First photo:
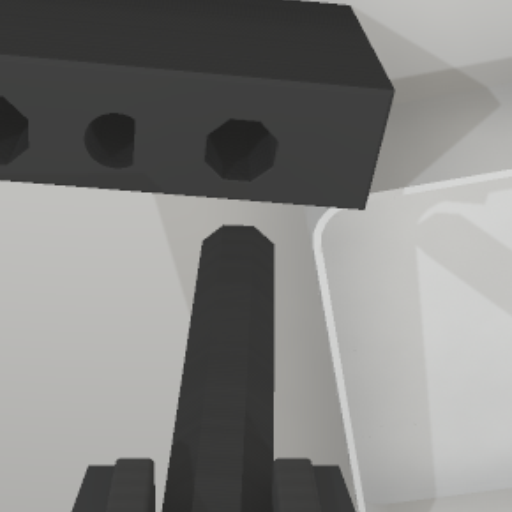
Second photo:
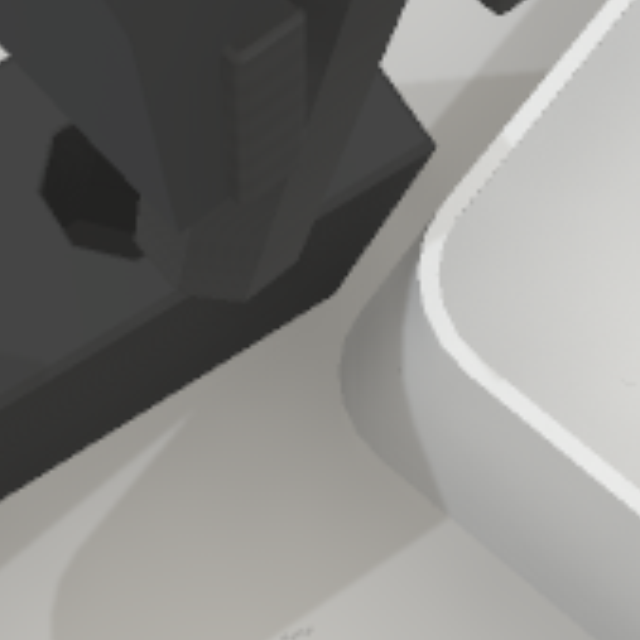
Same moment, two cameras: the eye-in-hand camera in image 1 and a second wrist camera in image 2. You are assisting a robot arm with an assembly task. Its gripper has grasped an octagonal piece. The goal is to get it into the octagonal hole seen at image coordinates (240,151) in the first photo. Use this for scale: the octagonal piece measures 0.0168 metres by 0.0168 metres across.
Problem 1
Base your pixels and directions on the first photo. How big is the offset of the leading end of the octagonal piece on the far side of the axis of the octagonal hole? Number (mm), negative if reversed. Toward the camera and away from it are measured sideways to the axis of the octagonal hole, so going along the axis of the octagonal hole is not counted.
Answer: 14.2

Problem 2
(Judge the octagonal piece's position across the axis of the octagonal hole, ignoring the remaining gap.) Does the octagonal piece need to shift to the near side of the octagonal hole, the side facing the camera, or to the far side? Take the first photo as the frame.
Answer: near

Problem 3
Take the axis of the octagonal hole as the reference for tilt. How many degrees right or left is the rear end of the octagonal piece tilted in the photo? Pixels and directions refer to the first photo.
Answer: 5° left.

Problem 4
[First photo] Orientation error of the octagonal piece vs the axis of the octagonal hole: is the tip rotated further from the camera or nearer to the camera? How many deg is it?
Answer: 1° further

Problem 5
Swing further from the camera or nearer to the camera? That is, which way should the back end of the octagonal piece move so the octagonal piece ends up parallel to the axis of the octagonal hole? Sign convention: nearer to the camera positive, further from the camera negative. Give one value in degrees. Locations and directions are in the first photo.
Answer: -1

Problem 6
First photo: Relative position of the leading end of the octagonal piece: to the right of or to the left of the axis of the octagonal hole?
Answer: left

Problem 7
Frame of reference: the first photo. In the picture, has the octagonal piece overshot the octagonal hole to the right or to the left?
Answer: It has overshot to the left.

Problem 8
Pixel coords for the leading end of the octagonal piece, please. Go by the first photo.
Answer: x=238, y=253

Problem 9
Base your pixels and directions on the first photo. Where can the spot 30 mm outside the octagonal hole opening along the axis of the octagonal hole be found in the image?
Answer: x=246, y=222

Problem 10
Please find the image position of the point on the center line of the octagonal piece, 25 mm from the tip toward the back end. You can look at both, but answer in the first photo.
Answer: x=232, y=329

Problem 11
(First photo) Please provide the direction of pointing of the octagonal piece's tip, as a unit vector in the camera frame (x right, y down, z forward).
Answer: [0.08, -0.49, 0.87]

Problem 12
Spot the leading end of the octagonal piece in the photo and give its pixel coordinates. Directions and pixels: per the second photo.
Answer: x=219, y=219

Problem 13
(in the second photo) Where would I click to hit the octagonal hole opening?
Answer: x=121, y=180

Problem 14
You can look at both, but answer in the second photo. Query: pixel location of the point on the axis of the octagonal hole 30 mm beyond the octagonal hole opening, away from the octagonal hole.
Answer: x=150, y=82

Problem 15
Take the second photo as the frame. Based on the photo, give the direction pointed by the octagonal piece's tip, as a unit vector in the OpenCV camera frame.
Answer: [-0.05, 0.38, 0.92]

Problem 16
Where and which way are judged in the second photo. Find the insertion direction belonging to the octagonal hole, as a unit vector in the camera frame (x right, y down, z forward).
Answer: [-0.13, 0.41, 0.90]

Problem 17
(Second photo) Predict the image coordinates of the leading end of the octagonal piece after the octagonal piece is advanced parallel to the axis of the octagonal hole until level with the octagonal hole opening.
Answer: x=190, y=282

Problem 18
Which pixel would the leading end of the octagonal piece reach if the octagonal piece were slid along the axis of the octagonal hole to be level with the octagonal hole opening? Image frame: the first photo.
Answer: x=235, y=198
